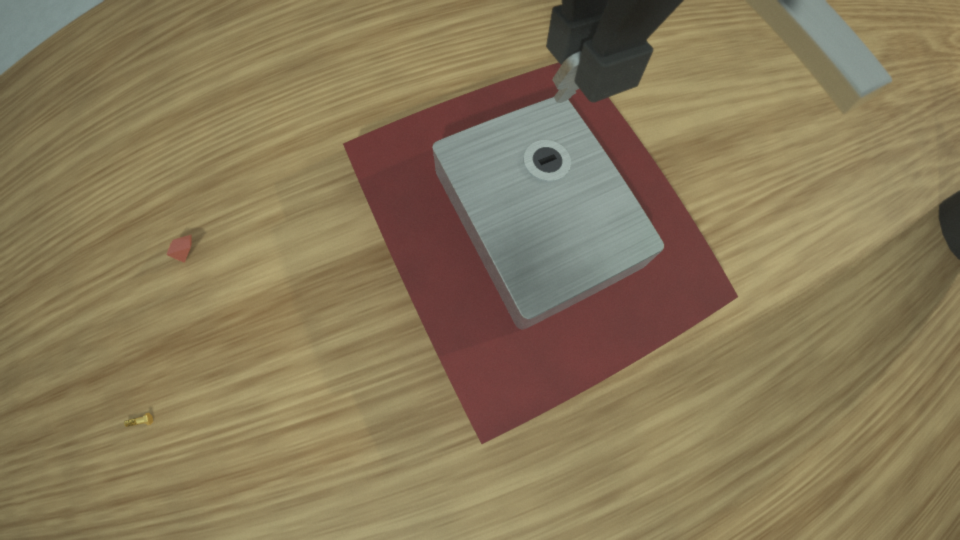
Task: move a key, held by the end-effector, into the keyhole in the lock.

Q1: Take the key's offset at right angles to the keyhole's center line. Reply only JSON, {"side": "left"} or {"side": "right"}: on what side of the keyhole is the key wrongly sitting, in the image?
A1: {"side": "left"}

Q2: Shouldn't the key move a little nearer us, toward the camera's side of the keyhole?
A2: Yes

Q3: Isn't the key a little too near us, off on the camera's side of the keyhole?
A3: No

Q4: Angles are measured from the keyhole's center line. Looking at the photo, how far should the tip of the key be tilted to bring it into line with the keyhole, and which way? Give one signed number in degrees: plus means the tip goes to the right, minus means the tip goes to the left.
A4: 10.5°

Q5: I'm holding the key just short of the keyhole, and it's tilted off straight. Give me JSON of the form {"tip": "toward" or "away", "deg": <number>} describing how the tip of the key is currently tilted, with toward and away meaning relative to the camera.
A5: {"tip": "away", "deg": 14.1}

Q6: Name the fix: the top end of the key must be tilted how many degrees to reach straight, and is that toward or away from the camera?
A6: 14.1 degrees away from the camera

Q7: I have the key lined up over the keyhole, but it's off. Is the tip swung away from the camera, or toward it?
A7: Away from the camera.
